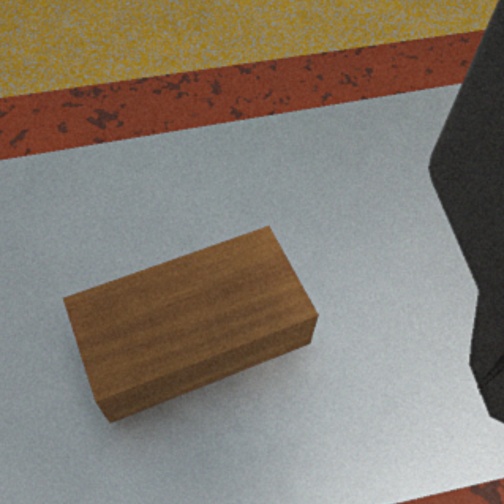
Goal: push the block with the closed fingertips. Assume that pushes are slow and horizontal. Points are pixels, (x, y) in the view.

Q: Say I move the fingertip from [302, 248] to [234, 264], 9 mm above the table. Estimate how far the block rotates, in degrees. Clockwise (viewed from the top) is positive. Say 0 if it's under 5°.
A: -10
